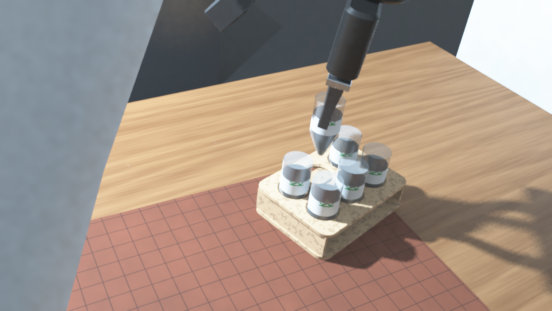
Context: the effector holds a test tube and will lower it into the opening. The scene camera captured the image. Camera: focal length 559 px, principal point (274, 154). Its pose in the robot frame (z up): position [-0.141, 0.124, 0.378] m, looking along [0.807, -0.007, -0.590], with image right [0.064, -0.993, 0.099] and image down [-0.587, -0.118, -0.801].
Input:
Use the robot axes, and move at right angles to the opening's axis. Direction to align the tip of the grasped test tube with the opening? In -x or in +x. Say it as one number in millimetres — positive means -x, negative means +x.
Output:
-1.7
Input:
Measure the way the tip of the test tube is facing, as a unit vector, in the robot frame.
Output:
[0.00, 0.00, -1.00]
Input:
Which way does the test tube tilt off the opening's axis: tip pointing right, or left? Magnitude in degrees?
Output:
0 deg
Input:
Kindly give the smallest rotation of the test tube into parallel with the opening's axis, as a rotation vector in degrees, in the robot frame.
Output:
[0, 0, 0]
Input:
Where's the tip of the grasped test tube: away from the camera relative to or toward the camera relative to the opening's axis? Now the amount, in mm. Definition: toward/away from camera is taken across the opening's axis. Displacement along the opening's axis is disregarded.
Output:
2.0 mm toward
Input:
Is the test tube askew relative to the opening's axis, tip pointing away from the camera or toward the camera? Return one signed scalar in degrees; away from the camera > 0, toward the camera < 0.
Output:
0
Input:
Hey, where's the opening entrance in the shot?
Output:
(319, 173)
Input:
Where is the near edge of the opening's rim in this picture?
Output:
(317, 182)
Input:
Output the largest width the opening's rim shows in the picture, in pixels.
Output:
28
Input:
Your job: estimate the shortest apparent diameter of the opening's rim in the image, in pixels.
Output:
17
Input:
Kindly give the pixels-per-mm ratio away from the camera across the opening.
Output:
0.6
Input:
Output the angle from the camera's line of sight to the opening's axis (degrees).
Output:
53
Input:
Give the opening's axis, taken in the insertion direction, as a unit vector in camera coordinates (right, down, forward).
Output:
[-0.10, 0.80, 0.59]
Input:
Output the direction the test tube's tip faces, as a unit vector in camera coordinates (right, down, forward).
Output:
[-0.10, 0.80, 0.59]
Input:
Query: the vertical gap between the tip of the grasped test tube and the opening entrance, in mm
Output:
25.9
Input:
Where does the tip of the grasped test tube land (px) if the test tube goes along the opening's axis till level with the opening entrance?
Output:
(316, 174)
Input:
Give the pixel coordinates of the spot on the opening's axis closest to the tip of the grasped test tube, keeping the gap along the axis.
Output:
(323, 153)
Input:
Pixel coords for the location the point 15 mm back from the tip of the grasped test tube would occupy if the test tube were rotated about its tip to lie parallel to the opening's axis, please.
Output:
(322, 141)
